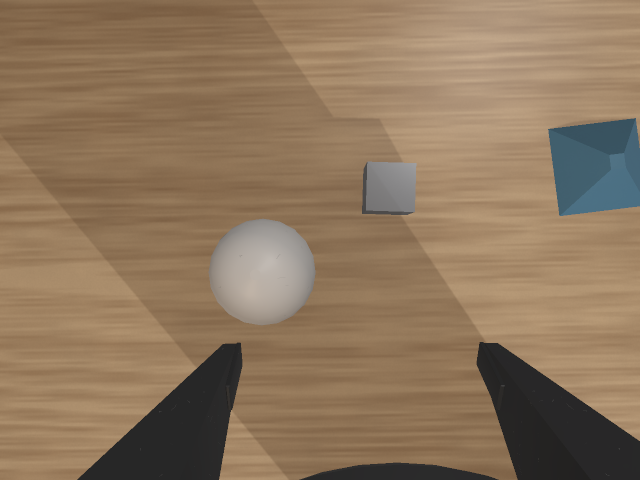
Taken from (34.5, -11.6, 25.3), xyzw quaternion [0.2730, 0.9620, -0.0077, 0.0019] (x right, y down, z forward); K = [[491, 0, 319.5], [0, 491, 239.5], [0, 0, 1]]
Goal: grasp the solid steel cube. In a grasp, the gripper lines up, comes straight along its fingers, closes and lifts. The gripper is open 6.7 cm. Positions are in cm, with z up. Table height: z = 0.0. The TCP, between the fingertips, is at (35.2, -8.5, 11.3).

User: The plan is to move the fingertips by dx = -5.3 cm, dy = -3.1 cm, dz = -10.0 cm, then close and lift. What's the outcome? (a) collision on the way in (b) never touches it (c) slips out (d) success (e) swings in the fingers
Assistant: d

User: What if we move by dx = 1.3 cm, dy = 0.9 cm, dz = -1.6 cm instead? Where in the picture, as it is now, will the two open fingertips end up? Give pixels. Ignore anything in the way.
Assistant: (230, 389) and (441, 389)

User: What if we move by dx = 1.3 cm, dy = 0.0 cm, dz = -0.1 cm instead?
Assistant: (203, 377) and (438, 376)

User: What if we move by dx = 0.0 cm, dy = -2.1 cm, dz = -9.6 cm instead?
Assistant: (252, 273) and (391, 272)
